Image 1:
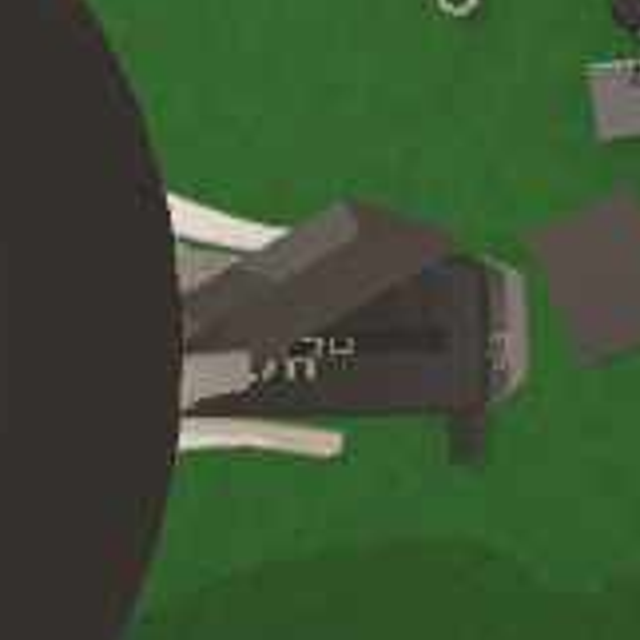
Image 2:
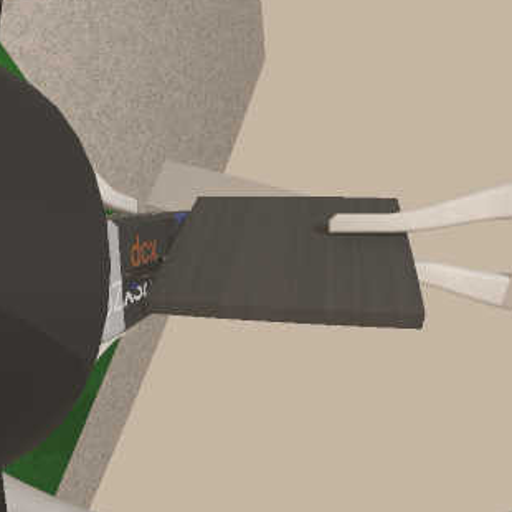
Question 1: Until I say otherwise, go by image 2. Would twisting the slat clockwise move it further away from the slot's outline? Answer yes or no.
No

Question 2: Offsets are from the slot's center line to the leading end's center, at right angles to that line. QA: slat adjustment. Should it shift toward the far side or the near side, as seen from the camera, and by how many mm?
Near side, 4.2 mm

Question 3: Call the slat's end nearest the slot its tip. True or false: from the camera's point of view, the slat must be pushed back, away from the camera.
False

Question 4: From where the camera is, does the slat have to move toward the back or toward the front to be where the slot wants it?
front

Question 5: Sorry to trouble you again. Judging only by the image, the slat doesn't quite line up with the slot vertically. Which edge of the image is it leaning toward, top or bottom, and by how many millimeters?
Top, 5.6 mm

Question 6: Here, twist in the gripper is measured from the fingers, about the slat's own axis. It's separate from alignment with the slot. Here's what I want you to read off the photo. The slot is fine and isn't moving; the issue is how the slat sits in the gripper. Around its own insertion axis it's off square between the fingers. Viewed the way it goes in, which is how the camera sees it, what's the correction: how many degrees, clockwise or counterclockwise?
27.0 degrees clockwise

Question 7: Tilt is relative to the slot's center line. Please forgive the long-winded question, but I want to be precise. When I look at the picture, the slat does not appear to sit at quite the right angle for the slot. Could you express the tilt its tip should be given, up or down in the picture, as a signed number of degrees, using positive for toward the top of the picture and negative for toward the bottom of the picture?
-1.8°

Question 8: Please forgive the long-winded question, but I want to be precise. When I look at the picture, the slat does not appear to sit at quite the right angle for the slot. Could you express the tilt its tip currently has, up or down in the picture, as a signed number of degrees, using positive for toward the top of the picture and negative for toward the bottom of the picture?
+1.8°

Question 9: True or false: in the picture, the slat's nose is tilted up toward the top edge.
True
